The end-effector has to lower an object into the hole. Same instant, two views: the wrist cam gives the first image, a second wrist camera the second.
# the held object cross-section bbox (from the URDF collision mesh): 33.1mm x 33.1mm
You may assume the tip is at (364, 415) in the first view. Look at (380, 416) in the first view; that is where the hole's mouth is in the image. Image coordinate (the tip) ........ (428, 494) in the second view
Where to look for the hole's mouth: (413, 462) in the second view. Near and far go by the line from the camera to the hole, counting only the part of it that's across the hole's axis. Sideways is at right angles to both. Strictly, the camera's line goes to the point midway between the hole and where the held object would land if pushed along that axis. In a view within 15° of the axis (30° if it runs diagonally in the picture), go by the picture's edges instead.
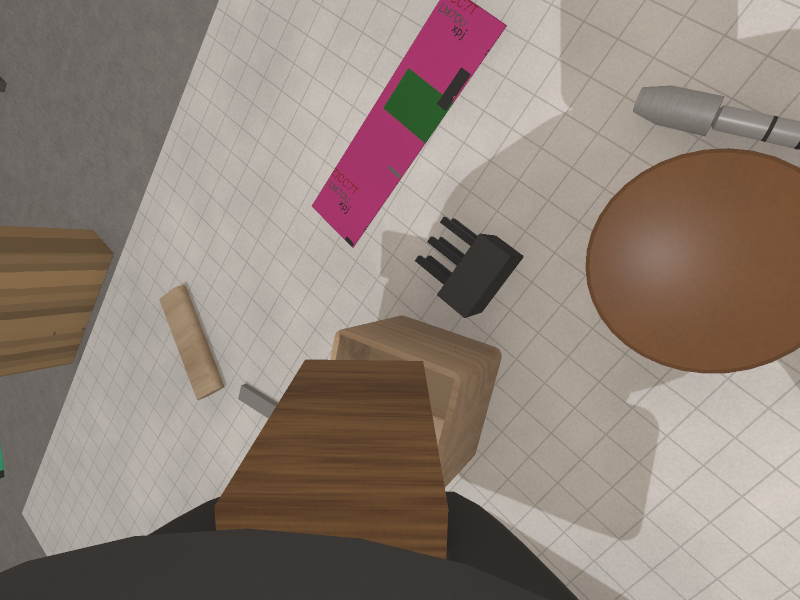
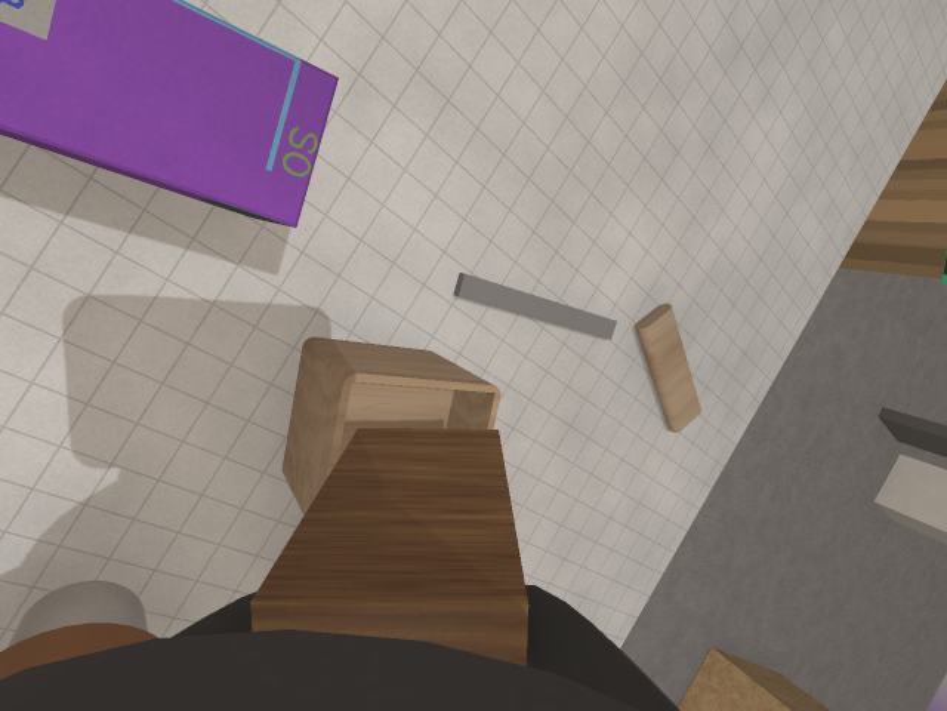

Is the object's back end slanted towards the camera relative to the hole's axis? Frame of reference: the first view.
yes

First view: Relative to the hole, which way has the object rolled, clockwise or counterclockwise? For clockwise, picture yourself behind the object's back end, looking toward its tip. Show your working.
Across its tip, its midline runs from (306, 414) to (421, 416)
Matched to the hole, that would run from (307, 403) to (420, 426)
So it's rolled about 11° counterclockwise
=> counterclockwise

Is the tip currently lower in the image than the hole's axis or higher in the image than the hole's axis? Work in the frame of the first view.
higher

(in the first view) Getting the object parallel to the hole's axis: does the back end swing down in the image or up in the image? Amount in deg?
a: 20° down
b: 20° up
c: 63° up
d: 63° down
b

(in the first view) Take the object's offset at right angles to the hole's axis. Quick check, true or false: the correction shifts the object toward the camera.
False

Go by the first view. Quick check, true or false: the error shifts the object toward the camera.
True

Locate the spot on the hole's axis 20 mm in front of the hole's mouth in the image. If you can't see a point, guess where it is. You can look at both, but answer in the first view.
(343, 437)

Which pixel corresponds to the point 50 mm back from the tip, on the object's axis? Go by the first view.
(345, 530)

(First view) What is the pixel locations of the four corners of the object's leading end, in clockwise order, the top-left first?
(305, 359), (423, 360), (420, 468), (307, 467)

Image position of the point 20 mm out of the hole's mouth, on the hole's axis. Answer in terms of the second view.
(448, 497)

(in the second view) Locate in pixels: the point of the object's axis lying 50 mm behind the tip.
(406, 631)

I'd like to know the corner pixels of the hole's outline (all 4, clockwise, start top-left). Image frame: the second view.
(352, 381), (495, 392), (464, 530), (323, 539)

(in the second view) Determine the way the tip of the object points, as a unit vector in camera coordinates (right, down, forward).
[-0.01, -0.19, 0.98]

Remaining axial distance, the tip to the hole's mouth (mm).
10.6 mm

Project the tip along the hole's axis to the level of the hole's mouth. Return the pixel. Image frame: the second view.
(411, 476)

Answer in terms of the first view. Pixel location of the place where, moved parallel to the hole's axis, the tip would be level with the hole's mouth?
(382, 405)

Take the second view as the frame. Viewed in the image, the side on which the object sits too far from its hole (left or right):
Left

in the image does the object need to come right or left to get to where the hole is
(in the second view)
right
